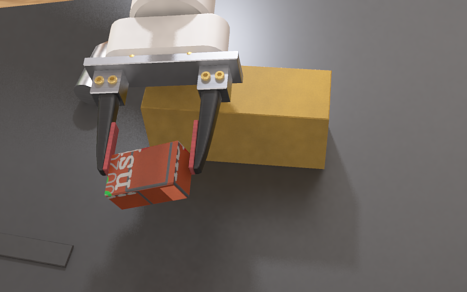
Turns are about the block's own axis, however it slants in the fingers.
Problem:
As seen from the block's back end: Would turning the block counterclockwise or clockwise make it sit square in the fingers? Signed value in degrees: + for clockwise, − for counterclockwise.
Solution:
-17

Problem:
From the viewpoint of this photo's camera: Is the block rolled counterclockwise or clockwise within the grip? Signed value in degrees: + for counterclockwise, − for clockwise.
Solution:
17
